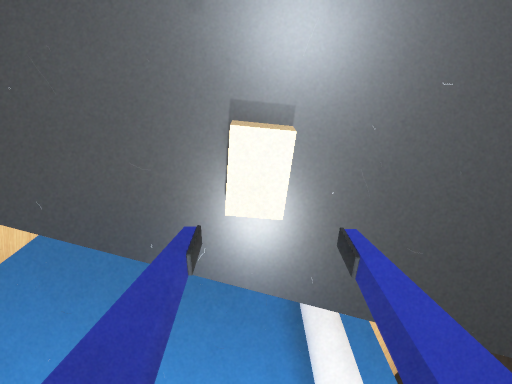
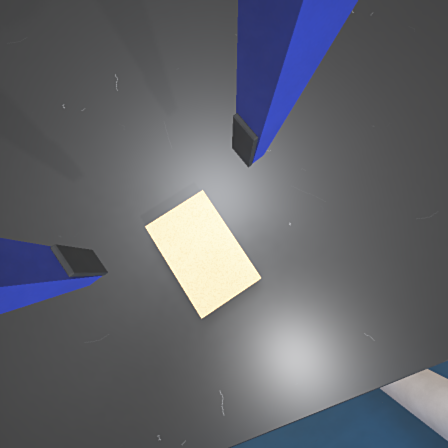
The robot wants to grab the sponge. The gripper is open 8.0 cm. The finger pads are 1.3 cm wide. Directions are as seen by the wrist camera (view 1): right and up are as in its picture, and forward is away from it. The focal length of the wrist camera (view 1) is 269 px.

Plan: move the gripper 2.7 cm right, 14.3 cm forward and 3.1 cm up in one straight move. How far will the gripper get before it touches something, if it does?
About 13.4 cm
